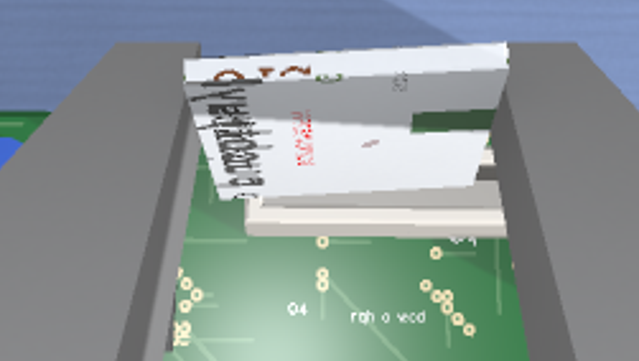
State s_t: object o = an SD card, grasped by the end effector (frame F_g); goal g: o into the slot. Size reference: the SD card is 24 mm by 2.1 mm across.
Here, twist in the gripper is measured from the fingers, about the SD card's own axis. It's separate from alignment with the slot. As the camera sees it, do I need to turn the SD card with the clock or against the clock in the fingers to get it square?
with
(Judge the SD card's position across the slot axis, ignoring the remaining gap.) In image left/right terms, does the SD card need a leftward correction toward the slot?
No
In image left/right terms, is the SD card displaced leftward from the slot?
Yes
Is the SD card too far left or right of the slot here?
left
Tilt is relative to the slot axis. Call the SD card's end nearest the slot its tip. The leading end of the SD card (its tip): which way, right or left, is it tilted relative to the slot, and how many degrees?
Right, 3°
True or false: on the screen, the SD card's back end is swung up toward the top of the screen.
True
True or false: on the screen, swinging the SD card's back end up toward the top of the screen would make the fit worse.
True
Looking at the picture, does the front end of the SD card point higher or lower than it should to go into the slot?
lower
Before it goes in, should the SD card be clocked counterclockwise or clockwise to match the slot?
clockwise
